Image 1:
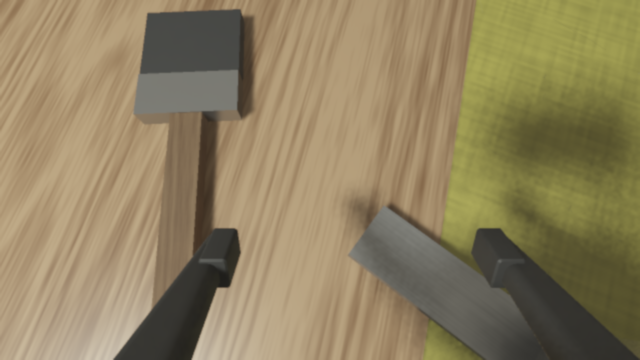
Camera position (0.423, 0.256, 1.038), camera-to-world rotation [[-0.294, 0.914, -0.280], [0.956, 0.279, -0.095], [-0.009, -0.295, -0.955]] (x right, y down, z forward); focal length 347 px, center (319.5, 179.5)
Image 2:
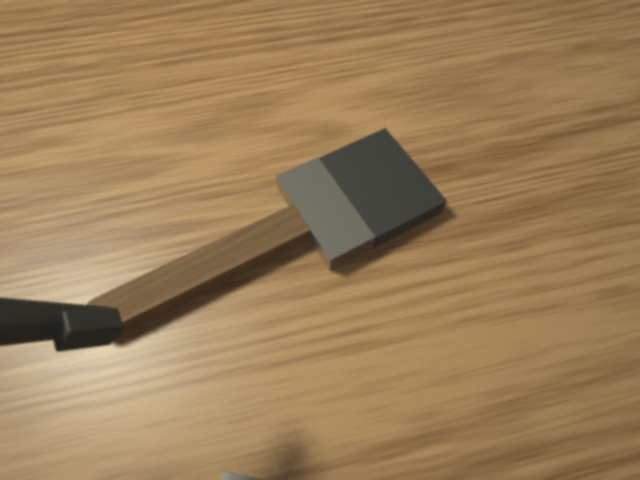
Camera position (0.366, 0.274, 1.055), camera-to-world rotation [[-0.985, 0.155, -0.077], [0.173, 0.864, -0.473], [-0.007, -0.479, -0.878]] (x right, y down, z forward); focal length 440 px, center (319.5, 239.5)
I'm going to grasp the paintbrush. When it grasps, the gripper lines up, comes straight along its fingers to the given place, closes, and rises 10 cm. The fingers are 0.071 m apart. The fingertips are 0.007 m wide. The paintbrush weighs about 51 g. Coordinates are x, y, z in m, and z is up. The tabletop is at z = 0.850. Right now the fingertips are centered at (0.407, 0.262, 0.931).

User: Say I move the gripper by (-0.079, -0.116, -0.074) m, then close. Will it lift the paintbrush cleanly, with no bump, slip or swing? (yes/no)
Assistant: yes

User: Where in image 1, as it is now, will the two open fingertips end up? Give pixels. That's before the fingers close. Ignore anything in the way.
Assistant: (135, 74) and (252, 73)

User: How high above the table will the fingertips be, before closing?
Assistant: 0.007 m

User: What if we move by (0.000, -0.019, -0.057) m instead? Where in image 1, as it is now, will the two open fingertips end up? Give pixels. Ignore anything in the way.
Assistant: (230, 244) and (382, 244)

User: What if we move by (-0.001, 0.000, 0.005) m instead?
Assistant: (236, 235) and (481, 235)

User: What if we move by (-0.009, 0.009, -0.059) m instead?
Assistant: (292, 244) and (443, 243)

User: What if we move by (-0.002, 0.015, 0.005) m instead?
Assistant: (285, 246) and (532, 246)
